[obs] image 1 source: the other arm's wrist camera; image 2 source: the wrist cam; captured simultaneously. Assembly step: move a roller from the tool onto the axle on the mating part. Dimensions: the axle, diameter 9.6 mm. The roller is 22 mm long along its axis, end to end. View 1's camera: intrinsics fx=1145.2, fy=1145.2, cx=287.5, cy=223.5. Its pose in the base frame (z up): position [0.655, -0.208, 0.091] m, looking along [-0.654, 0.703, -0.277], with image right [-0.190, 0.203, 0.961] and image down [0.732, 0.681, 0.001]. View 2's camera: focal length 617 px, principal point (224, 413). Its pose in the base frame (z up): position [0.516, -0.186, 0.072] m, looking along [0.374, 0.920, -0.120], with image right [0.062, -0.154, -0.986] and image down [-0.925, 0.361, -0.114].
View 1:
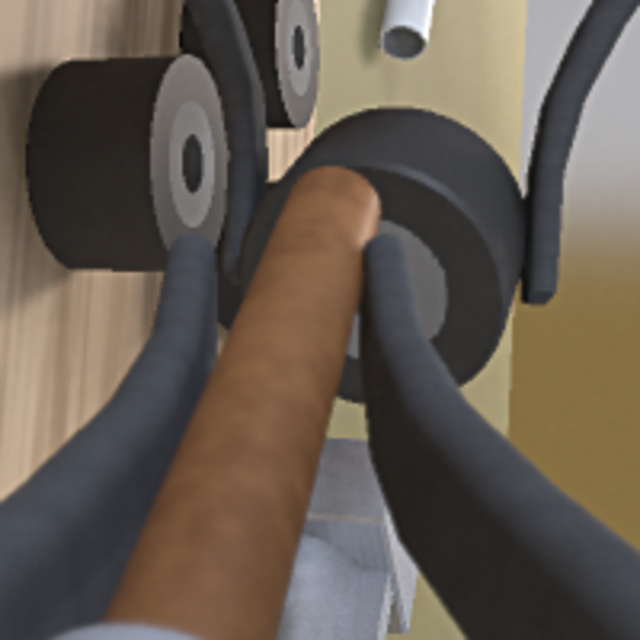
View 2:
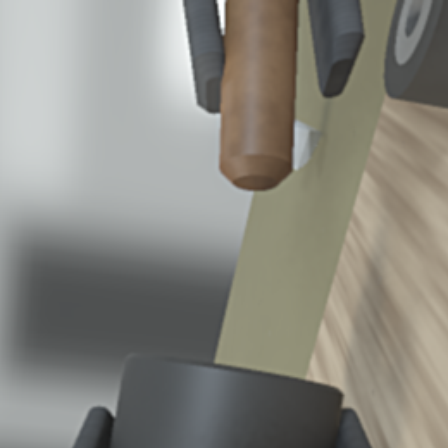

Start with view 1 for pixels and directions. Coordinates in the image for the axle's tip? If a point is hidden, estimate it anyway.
(335, 202)
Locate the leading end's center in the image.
(367, 291)
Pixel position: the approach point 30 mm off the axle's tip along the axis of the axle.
(367, 109)
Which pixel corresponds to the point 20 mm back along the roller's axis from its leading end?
(400, 229)
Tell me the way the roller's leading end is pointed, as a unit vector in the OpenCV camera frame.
[-0.30, 0.40, -0.87]
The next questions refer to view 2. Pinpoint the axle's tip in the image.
(255, 183)
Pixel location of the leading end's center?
(234, 372)
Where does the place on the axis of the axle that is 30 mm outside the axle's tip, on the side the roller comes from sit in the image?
(247, 415)
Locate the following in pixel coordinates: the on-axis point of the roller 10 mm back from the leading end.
(225, 431)
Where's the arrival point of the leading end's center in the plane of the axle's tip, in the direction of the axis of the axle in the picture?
(239, 232)
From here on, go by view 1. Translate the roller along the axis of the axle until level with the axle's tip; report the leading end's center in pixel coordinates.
(344, 387)
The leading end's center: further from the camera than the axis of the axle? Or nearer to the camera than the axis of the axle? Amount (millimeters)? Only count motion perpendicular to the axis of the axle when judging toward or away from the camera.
Further, 21.8 mm
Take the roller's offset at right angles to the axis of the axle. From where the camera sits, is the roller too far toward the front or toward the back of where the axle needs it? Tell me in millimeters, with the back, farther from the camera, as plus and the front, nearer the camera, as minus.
+21.8 mm
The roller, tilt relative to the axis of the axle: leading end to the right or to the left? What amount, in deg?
Left, 7 deg
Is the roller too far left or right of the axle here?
right
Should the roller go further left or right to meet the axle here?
left
